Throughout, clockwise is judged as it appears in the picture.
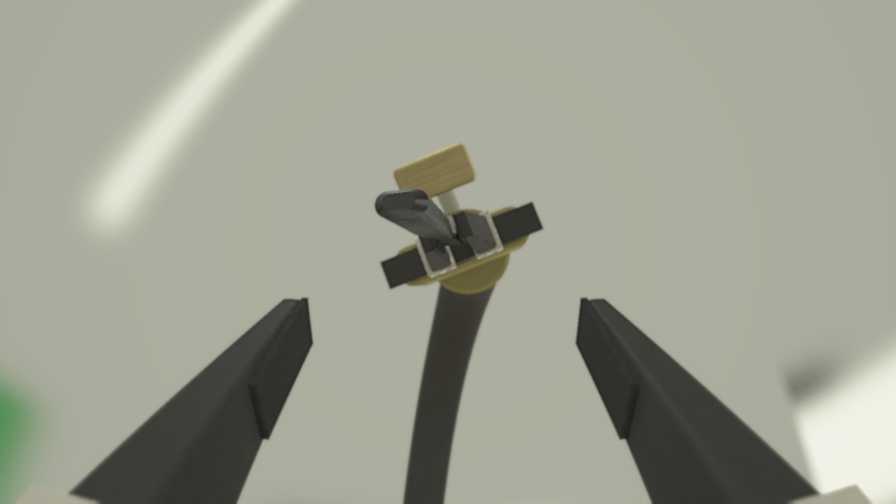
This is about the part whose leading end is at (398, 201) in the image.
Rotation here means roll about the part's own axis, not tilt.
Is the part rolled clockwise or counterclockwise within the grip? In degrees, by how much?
clockwise, 16°
